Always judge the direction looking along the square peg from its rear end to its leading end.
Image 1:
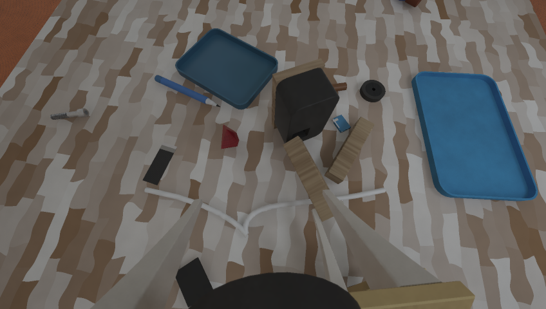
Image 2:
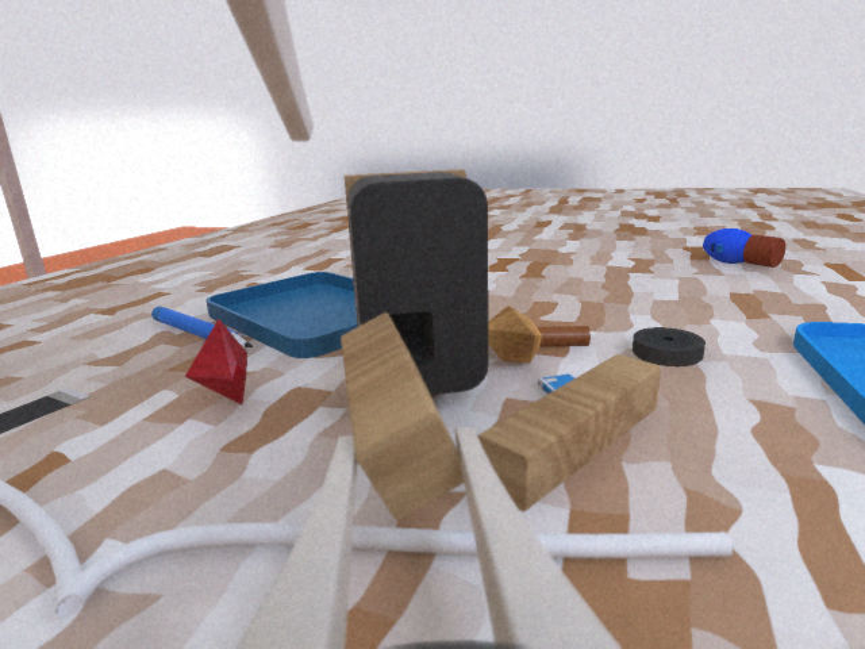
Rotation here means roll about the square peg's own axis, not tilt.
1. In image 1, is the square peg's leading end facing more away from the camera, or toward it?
away
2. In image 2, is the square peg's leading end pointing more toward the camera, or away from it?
away
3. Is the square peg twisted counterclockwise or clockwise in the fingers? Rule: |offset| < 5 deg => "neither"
counterclockwise
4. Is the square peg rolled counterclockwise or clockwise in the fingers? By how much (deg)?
23.8 deg counterclockwise
